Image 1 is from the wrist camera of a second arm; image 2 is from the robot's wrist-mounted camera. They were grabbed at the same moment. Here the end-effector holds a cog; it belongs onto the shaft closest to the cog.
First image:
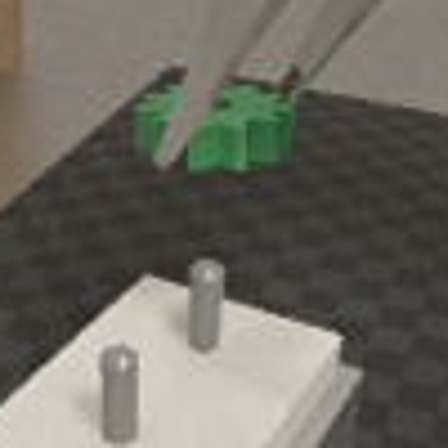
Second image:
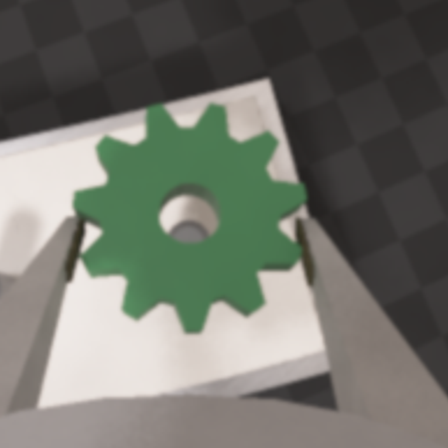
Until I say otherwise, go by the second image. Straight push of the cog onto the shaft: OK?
No. Tilt the cog's upper end 4.2° toward the bottom of the picture, pivoting on its leading end. Then slide it straight on.
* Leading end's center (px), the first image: [214, 143]
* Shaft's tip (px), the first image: [207, 265]
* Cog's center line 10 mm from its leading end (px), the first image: [214, 113]
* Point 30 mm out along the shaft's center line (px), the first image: [212, 185]
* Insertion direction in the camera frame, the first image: [-0.06, 0.86, 0.51]
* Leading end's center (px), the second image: [188, 223]
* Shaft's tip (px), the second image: [188, 240]
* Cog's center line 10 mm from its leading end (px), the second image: [189, 215]
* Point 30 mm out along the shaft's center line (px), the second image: [189, 230]
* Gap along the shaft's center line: 44.7 mm
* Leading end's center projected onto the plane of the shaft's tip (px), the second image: [187, 240]
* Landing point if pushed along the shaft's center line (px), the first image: [207, 266]
